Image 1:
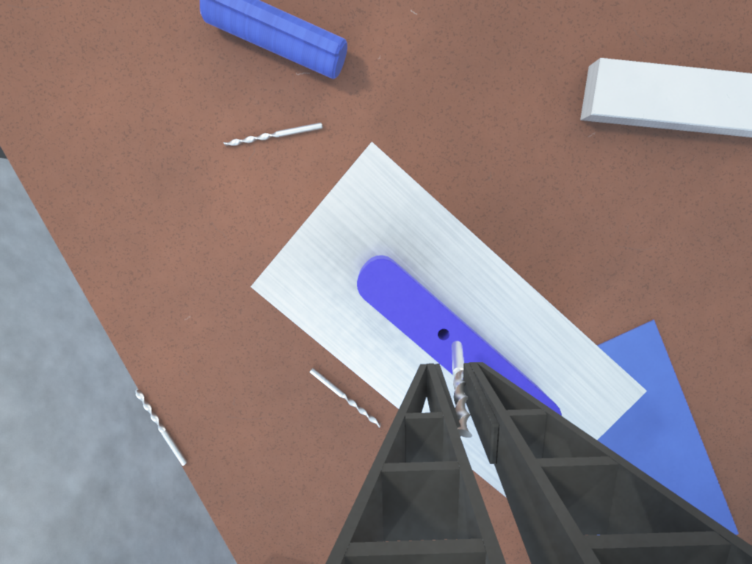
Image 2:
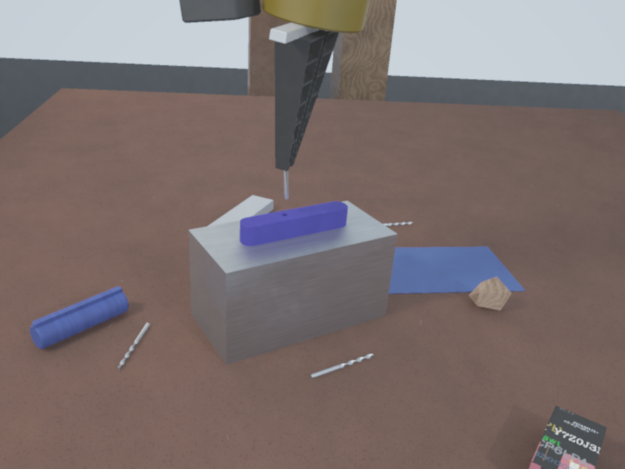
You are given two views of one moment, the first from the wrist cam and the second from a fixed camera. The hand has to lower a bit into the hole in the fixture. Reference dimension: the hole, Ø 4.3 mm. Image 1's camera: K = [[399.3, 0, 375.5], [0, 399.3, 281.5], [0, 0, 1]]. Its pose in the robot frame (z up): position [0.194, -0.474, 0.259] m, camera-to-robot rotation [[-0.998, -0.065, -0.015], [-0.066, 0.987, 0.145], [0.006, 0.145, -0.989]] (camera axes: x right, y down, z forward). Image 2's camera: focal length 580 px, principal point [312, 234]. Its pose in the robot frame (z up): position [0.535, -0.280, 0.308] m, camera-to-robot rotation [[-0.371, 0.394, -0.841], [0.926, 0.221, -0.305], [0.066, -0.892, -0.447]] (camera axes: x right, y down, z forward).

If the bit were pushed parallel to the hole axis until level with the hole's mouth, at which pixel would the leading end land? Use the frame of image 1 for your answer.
[449, 334]
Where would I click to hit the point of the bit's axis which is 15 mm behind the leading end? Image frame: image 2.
[286, 181]
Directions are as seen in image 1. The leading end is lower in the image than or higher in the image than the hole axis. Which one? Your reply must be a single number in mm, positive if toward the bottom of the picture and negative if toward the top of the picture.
0.0
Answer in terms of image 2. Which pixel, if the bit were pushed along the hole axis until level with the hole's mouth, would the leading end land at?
[285, 213]
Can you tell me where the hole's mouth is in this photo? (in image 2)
[284, 214]
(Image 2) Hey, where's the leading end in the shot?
[286, 198]
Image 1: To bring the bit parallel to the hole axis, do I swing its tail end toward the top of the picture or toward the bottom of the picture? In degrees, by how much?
0 degrees
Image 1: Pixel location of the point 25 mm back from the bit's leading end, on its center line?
[459, 374]
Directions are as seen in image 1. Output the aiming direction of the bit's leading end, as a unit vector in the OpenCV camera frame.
[0.17, -0.15, 0.97]
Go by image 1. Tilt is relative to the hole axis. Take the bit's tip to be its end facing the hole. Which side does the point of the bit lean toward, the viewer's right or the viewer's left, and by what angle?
The viewer's right, 10°
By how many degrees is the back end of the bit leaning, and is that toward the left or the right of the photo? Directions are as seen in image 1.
10°, toward the left.
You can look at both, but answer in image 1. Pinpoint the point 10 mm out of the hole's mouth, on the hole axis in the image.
[449, 342]
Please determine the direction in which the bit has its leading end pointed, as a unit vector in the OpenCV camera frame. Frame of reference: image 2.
[-0.01, 0.80, 0.59]
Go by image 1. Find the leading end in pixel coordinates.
[456, 345]
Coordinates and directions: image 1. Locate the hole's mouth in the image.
[443, 334]
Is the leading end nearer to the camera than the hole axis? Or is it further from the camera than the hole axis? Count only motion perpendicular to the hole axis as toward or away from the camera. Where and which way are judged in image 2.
further
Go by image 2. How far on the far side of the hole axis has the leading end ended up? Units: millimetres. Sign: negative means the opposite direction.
1.9
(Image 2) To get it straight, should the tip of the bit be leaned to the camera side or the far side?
Lean it 10° to the camera side.
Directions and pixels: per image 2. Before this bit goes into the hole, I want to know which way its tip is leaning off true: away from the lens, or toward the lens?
Away from the lens
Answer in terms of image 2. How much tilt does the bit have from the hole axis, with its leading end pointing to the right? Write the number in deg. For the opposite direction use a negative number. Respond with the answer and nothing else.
3
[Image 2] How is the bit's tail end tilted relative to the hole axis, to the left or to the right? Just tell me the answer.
left
